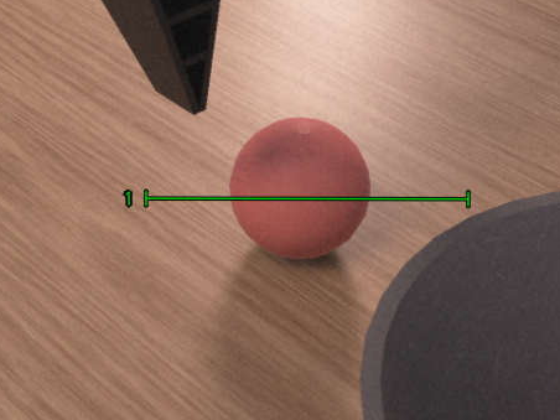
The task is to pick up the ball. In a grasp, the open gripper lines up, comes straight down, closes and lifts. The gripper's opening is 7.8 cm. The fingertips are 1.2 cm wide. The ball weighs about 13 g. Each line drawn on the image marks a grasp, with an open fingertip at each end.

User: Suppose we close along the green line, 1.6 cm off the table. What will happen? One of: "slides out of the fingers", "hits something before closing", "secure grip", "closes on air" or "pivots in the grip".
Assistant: secure grip
